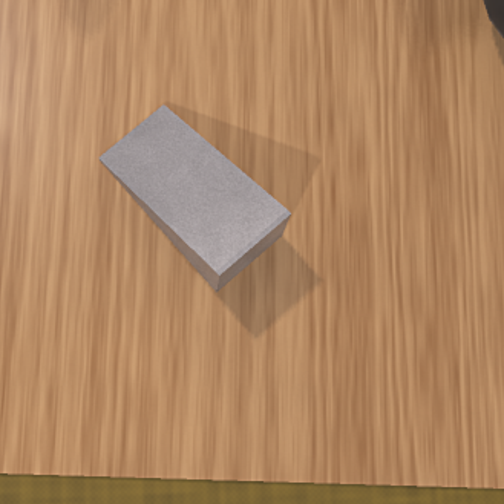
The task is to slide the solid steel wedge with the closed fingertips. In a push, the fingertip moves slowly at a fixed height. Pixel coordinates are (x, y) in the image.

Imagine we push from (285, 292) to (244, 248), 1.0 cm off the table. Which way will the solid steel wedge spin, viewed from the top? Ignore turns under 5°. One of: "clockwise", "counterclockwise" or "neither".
neither
